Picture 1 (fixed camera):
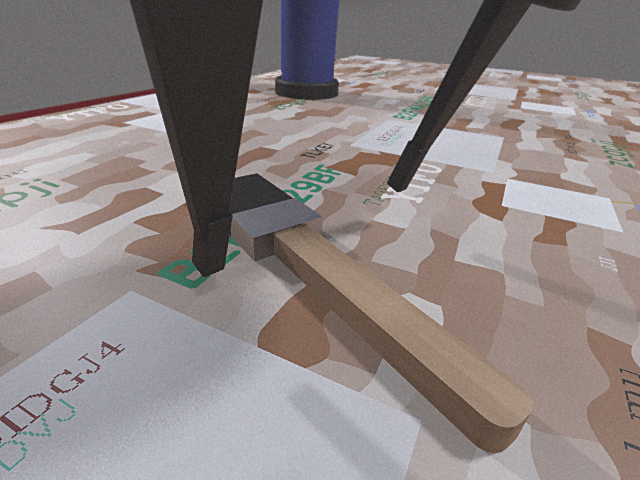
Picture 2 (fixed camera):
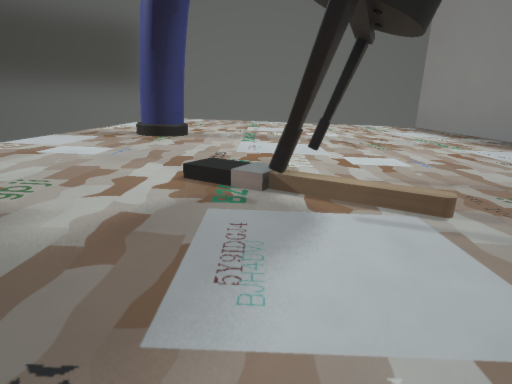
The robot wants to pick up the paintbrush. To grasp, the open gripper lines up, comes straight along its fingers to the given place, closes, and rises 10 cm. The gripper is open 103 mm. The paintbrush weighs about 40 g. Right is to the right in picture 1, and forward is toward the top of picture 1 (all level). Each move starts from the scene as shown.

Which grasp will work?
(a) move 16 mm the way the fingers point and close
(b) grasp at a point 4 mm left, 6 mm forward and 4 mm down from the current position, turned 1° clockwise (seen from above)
(a)
